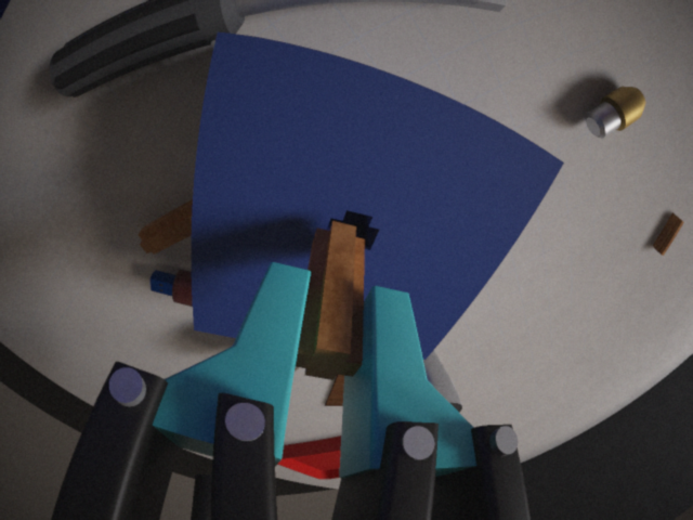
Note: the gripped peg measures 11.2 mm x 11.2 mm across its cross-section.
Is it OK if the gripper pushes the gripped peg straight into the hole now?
No. Tilt the gripped peg's tail end 8.7° to the right and 4.5° toward the viewer, pivoting on its tip. Twist it 2.2° clockwise, as seen from its tail end. Move the gripped peg 3 mm to the right and 1 mm away from the viewer. Then push it straight in.
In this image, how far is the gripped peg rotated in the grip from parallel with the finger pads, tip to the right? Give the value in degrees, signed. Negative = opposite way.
0.0
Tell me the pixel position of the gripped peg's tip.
(337, 241)
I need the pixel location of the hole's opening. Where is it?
(351, 234)
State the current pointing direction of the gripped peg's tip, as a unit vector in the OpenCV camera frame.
[0.05, -0.70, 0.71]
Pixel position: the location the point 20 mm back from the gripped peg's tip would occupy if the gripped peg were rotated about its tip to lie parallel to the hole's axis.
(345, 305)
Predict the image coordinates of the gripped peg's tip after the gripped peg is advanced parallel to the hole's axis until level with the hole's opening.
(336, 232)
